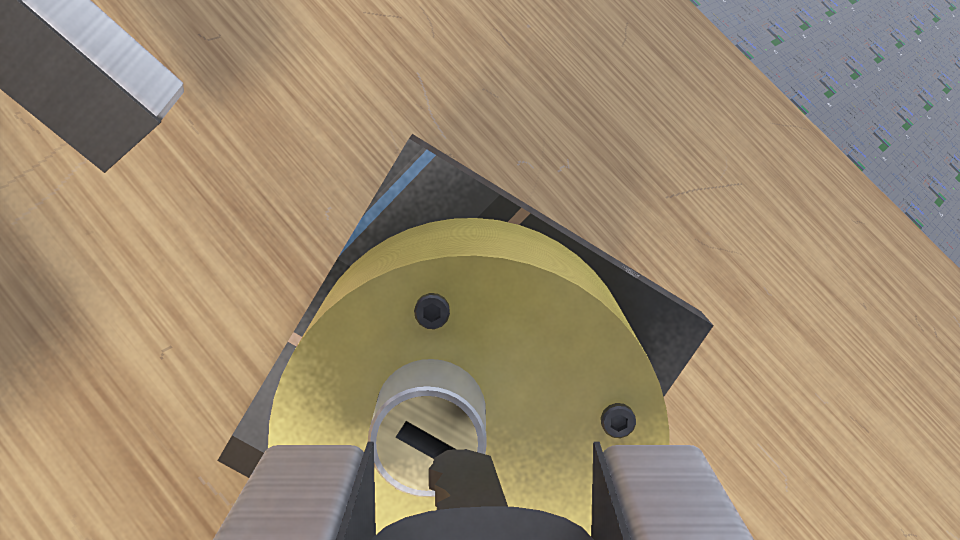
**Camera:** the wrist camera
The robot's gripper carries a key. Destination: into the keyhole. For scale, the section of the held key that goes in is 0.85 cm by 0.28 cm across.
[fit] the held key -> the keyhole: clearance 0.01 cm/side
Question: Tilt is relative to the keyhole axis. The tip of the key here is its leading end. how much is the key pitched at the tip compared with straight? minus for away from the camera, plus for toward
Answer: -5°
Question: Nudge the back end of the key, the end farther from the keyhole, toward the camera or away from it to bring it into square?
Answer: Away from it
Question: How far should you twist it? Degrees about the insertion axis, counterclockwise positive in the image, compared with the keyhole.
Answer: -32
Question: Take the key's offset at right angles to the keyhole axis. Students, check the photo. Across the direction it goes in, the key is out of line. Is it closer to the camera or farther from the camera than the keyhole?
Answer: Closer
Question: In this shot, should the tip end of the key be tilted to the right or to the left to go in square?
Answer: It should be tilted to the right.
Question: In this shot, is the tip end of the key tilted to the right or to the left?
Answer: It's tilted to the left.
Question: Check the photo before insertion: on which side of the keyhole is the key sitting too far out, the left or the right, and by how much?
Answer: The right, 4.4 mm
